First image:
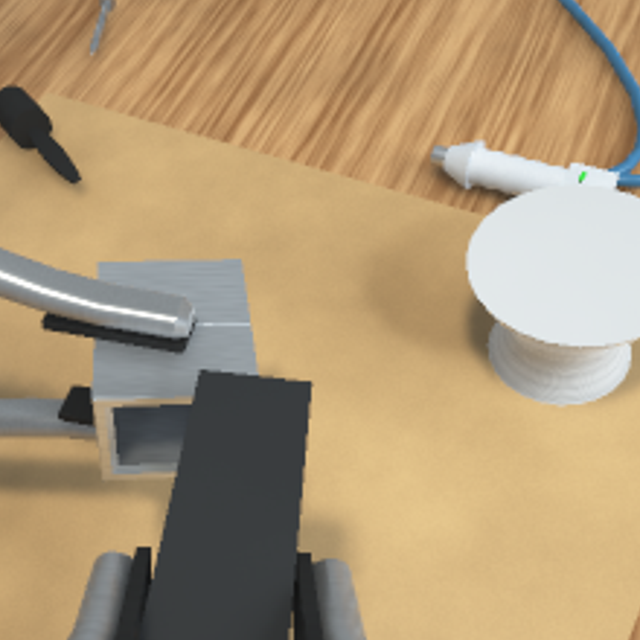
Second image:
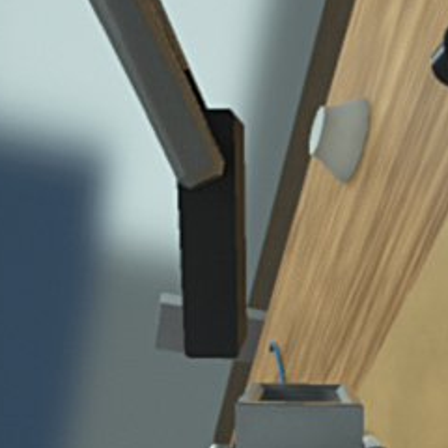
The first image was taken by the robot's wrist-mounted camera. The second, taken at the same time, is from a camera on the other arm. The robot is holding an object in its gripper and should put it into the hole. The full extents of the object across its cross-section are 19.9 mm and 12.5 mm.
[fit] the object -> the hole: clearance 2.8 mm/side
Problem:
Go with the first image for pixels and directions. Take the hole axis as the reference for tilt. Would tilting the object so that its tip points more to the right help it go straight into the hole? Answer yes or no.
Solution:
no

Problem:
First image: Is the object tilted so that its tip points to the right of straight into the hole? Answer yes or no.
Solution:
yes

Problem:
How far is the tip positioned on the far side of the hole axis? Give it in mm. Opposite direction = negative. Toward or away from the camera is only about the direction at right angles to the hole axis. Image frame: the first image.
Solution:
-20

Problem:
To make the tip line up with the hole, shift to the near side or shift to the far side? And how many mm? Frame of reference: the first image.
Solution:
far side, 20 mm
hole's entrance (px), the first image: x=178, y=439
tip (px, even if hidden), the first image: x=254, y=396
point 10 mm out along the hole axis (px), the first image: x=180, y=477
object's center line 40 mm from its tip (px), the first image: x=225, y=586
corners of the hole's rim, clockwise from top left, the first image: x=111, y=411, x=242, y=406, x=239, y=464, x=118, y=470
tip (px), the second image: x=218, y=348
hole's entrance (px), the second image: x=300, y=391
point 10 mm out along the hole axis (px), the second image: x=301, y=348
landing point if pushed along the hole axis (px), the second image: x=218, y=382
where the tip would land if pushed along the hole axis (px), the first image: x=250, y=363
